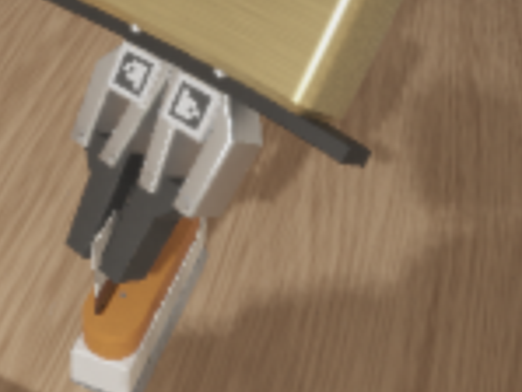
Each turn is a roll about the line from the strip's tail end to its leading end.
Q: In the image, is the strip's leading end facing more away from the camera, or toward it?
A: Away
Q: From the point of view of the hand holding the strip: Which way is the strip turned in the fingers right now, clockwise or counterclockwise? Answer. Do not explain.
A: Counterclockwise
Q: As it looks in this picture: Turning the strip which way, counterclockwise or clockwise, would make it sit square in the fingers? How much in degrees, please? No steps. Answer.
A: Clockwise, 21°
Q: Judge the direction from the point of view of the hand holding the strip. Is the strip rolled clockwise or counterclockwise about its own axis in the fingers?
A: Counterclockwise
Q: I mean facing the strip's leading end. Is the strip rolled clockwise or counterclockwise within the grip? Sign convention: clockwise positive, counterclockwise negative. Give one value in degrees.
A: 21
